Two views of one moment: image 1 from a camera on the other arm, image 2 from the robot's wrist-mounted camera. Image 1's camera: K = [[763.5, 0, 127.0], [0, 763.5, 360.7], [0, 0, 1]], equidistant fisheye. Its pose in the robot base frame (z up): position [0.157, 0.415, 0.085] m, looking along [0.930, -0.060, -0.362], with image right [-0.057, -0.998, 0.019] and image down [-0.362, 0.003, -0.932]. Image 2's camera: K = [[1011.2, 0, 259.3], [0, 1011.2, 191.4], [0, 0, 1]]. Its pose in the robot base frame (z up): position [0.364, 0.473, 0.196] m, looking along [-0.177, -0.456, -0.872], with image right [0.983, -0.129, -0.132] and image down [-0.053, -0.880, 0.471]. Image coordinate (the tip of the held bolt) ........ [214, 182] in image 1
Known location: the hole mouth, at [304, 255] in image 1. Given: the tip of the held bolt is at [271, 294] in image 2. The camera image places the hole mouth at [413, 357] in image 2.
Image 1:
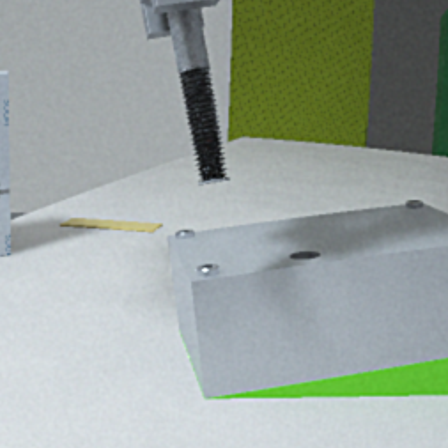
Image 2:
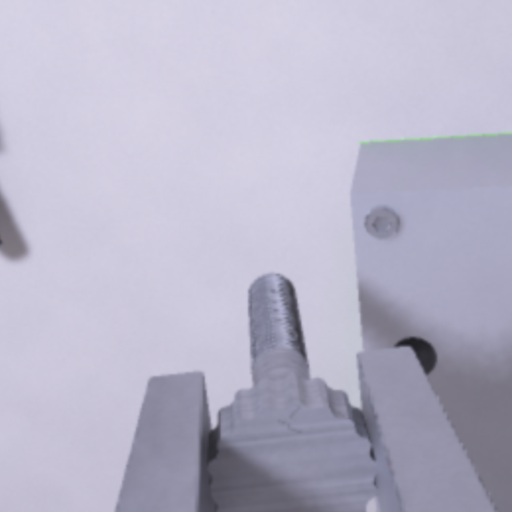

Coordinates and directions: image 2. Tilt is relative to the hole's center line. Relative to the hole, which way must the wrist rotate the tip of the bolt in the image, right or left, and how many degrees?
Right, 10 degrees

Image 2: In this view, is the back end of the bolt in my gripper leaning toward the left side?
No

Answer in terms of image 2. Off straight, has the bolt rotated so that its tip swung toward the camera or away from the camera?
Away from the camera

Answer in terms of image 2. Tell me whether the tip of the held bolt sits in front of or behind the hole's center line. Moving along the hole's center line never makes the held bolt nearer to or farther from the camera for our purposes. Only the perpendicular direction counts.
in front

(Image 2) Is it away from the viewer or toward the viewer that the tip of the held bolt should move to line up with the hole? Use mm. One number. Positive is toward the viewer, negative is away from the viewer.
-21.2

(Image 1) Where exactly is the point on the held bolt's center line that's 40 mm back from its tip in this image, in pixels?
[184, 21]

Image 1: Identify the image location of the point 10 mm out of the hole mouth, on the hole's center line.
[302, 220]

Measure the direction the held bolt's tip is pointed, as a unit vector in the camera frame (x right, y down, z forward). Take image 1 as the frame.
[0.17, 0.97, 0.19]

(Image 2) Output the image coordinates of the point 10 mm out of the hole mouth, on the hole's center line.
[413, 384]

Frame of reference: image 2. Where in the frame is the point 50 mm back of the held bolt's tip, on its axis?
[291, 462]

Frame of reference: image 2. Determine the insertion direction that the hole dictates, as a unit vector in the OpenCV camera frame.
[0.15, -0.32, 0.93]

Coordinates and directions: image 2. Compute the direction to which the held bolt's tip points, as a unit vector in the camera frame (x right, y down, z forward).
[-0.03, -0.29, 0.96]

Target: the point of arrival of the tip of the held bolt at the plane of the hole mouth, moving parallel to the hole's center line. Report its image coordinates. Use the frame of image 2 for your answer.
[291, 234]

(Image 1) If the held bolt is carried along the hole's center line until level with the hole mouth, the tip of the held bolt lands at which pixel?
[226, 289]
